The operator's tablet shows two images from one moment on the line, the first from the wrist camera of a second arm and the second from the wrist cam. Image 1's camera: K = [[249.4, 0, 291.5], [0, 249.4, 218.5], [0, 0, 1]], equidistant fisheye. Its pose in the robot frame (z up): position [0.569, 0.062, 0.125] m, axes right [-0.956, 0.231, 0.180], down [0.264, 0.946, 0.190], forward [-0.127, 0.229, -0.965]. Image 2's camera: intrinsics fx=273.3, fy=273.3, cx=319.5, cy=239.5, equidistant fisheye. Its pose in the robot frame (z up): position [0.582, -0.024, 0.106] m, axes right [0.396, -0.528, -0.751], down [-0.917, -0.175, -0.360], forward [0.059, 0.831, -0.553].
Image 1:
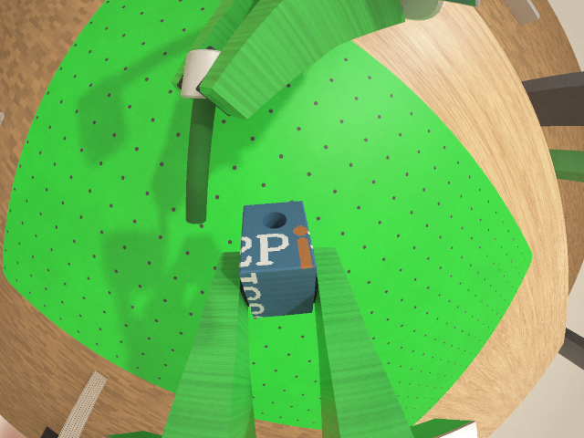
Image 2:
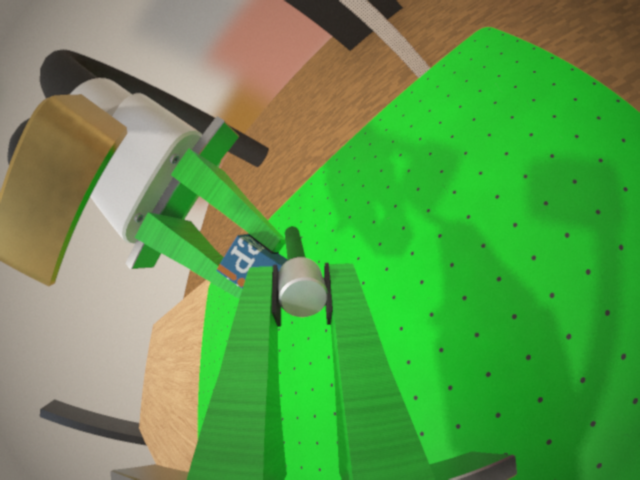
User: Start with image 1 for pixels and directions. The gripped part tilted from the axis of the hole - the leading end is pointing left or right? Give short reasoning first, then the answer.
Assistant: Leading end at [196, 219]
30 mm back along its center line: [203, 109]
If it were straight, that would be at [165, 117]
The difference has a component of 35.5 px right
At about 4.2 px/mm, that's 35.5 / 4.2 = 8.5 mm
Its tail end leans asin(8.5 / 30) = 16° that way, so its leading end points left
Final answer: left
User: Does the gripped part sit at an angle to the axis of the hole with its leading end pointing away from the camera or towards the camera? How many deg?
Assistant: towards, 14°
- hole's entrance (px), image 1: [274, 220]
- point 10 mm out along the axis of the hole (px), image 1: [271, 190]
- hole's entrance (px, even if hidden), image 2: [259, 276]
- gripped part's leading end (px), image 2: [292, 233]
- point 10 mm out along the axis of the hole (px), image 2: [254, 281]
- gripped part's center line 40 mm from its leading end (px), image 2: [302, 289]
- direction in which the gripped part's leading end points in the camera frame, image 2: [-0.16, -0.40, 0.90]
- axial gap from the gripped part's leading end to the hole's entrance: 1.2 mm
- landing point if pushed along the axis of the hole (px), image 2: [292, 233]
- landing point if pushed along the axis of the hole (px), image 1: [197, 222]
